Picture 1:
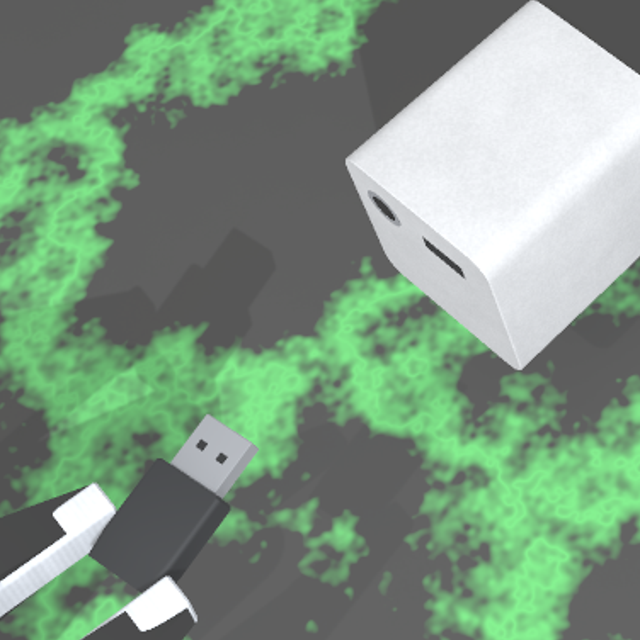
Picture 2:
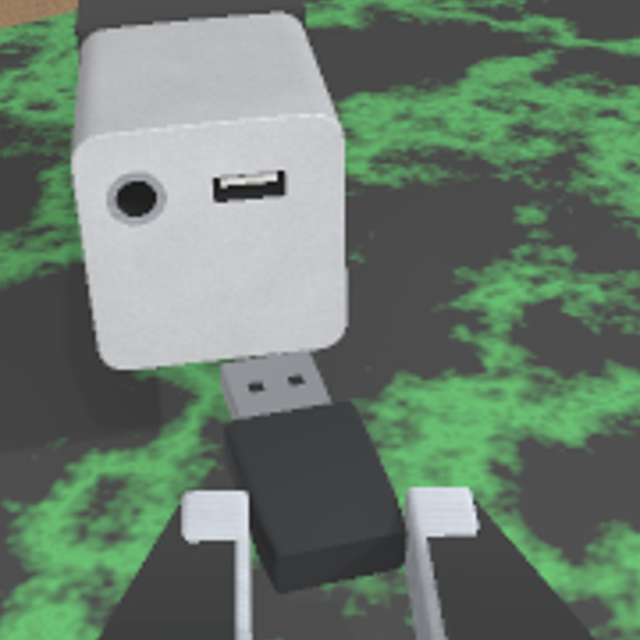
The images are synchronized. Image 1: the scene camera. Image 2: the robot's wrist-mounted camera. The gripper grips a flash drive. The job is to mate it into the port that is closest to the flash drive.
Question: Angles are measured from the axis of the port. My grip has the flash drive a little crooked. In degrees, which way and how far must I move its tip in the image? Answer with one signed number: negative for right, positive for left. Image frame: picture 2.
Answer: -8°
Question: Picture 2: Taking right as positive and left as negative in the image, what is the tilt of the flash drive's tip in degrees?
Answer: -8°
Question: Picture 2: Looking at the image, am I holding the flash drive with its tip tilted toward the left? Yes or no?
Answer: Yes
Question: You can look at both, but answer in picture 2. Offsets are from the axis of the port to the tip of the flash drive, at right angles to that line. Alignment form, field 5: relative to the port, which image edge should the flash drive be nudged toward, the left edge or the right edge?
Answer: Right edge
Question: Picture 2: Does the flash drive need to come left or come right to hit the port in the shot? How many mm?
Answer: Right, 3.0 mm
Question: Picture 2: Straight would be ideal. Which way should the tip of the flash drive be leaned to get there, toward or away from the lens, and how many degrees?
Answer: Away from the lens, 9°
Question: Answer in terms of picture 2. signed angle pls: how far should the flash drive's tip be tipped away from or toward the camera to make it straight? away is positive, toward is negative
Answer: +9°
